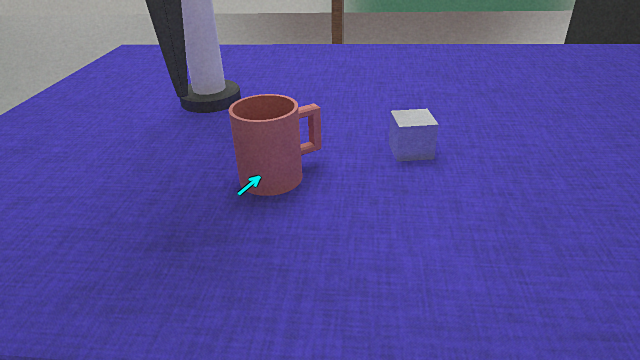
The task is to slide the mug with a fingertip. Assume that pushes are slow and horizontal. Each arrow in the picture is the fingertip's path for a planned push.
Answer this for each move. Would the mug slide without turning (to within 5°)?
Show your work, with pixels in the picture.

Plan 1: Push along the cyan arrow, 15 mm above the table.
Center of mass: [273, 147]
Path: [239, 193] to [258, 177]
Looking along the push, its line passes 1 mm left of the center of mass.
That leaves almost no lever to turn it.
Answer: Yes
